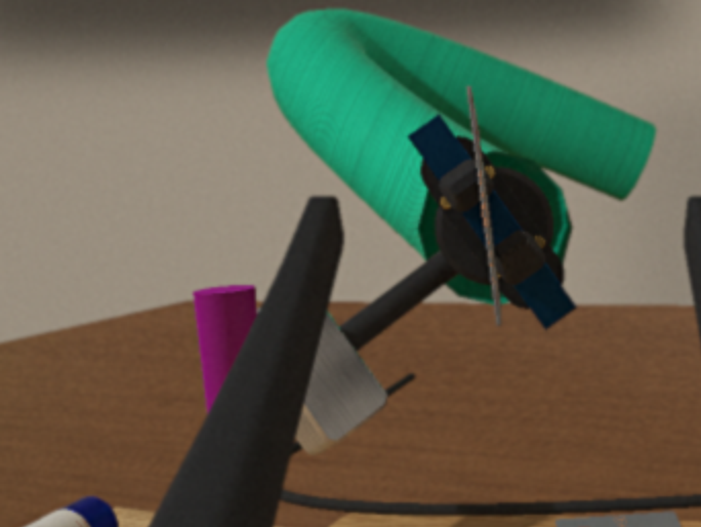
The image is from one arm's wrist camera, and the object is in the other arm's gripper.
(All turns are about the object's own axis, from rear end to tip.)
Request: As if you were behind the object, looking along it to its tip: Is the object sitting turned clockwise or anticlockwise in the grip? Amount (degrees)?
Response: anticlockwise, 28°

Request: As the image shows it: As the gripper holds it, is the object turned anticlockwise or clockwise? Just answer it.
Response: clockwise
